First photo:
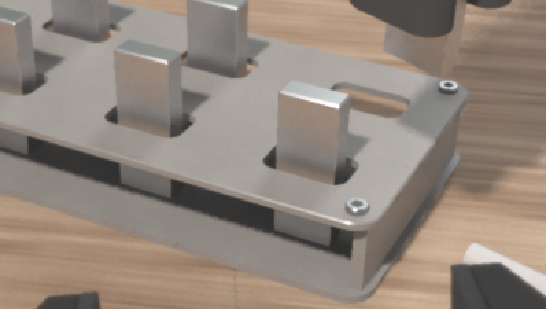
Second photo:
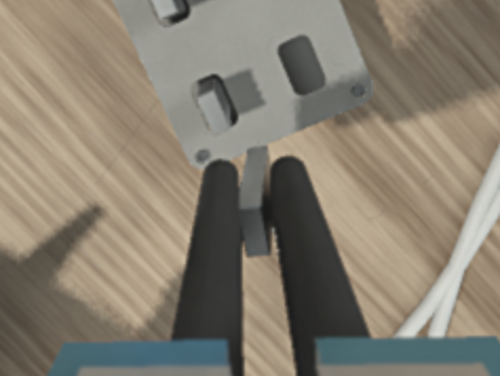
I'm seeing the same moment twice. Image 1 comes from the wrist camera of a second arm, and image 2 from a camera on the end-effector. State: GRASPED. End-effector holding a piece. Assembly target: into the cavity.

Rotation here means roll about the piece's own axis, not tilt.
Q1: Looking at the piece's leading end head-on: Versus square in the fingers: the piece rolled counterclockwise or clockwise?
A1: clockwise

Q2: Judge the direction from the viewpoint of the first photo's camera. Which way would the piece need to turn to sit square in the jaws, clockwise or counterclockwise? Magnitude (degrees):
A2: 7° clockwise
